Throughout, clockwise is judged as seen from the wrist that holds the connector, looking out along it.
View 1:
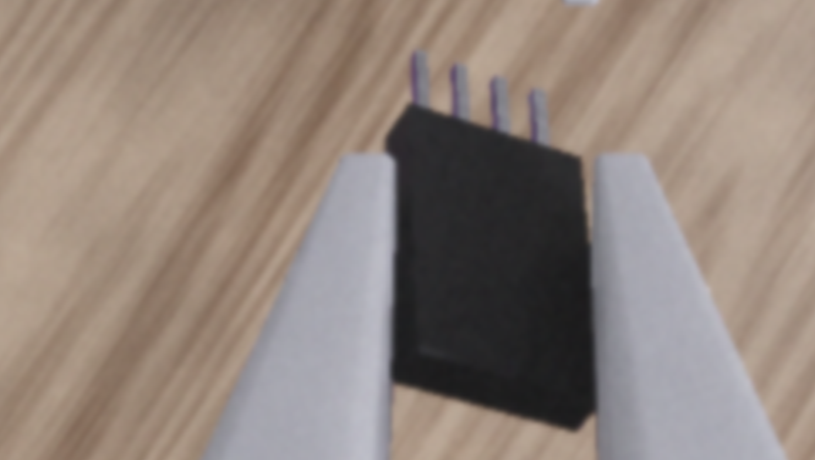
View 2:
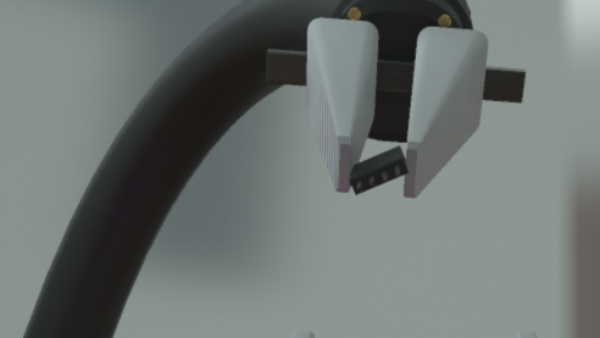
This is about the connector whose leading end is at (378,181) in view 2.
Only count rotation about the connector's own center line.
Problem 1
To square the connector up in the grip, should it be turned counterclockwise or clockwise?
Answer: counterclockwise
